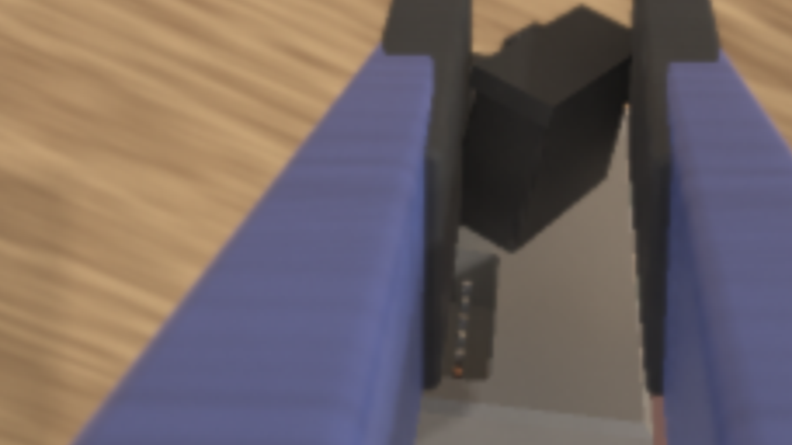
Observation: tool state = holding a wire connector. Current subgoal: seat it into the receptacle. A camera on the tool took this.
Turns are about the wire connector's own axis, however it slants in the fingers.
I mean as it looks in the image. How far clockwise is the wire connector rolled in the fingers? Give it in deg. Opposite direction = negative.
+29.2

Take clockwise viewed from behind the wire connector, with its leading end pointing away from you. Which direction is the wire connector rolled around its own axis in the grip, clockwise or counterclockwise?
clockwise
